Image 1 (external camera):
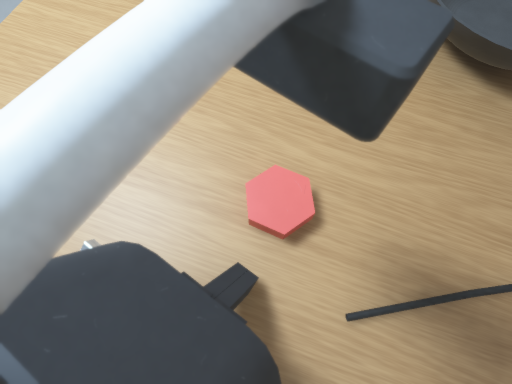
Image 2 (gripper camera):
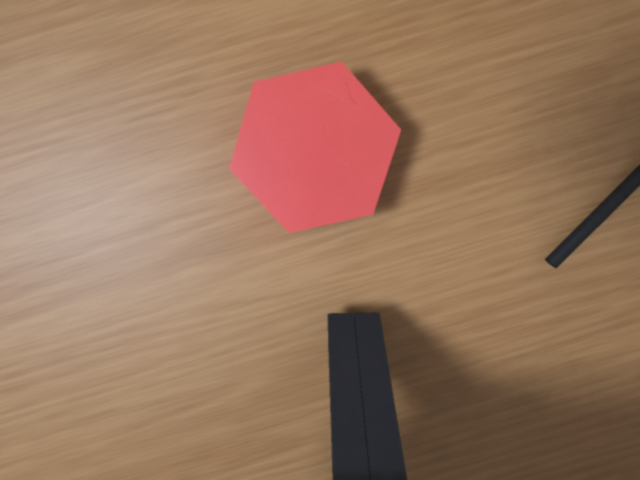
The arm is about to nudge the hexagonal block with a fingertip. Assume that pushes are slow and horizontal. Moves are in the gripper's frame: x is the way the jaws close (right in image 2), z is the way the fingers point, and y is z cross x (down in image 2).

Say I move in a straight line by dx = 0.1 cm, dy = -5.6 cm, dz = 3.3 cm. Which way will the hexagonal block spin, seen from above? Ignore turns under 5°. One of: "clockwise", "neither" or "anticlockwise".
anticlockwise
